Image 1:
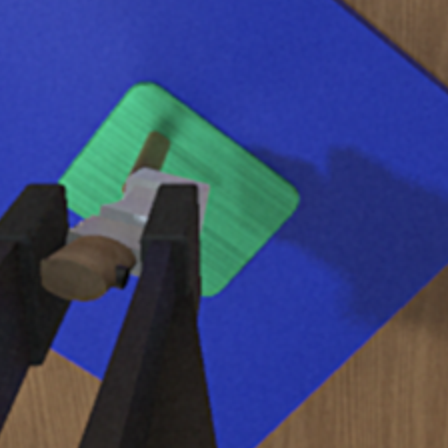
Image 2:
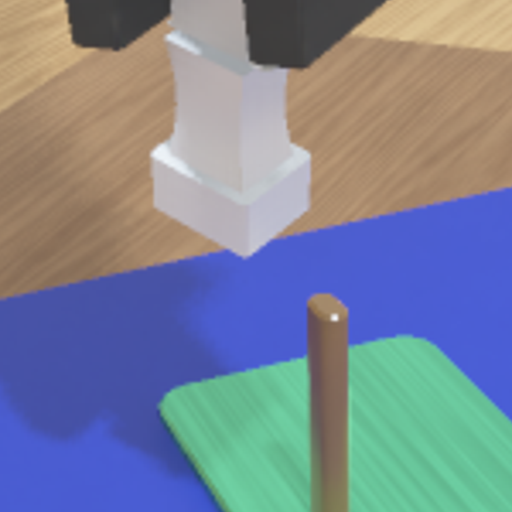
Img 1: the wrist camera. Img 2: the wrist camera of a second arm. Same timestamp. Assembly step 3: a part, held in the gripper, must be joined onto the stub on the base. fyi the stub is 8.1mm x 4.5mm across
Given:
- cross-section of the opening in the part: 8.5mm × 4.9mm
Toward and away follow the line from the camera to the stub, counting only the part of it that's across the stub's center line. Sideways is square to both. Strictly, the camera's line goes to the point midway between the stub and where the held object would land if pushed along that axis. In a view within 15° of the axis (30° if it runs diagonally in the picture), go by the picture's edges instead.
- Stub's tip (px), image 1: (135, 194)
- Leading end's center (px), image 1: (171, 202)
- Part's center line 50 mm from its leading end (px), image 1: (77, 274)
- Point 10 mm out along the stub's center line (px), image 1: (128, 212)
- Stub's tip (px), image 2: (327, 304)
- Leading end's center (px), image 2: (230, 207)
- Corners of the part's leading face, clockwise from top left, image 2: (151, 206), (216, 157), (311, 208), (245, 260)
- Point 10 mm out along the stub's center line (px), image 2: (326, 240)
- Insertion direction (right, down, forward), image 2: [0.11, 0.82, 0.57]
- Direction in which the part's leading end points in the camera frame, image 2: [0.09, 0.63, 0.77]
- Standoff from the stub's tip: 15.2 mm
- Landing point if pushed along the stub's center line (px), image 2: (235, 304)
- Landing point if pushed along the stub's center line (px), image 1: (179, 175)
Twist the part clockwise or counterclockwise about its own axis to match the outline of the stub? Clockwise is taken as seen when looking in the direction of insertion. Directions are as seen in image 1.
Clockwise
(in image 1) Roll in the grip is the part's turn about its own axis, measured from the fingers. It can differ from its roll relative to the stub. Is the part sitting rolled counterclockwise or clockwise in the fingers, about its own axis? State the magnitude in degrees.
Clockwise, 12°
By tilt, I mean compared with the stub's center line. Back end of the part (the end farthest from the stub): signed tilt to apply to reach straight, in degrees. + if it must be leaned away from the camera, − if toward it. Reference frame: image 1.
8°
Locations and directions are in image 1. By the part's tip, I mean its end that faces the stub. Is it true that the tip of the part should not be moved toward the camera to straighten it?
No
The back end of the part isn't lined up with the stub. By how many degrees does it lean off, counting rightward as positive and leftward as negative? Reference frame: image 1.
-14°
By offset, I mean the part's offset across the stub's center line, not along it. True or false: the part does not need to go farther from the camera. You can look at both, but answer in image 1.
False
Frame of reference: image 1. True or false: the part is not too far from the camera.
True
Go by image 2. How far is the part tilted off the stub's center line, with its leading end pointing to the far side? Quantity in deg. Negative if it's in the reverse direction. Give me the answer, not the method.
+16
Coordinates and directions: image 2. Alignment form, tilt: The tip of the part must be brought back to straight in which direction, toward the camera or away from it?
The tip must be brought back 16° toward the camera.
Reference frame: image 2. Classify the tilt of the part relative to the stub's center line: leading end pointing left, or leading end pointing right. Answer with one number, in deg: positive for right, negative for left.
-2
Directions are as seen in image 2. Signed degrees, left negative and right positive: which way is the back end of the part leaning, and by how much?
+2°
